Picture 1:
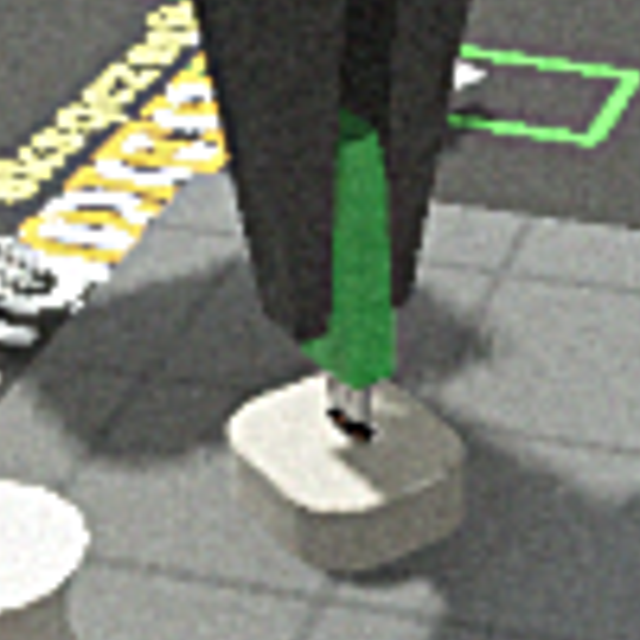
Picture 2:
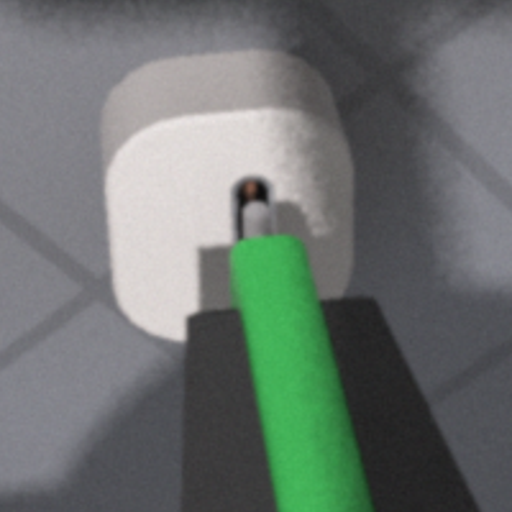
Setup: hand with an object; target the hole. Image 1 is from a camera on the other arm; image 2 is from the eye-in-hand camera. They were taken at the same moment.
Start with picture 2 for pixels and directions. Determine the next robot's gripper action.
It's lined up and straight, so push it straight in.
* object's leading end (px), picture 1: (349, 408)
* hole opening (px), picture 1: (351, 423)
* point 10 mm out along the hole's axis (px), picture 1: (347, 356)
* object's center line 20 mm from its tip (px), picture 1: (341, 269)
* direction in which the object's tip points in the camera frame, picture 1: [0.00, 0.80, 0.60]
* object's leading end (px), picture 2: (256, 234)
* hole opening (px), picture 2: (253, 216)
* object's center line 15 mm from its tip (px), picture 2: (283, 363)
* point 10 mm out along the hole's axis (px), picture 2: (270, 296)
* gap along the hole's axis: 2.4 mm
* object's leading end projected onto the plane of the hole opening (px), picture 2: (252, 216)
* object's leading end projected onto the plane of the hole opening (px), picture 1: (350, 423)
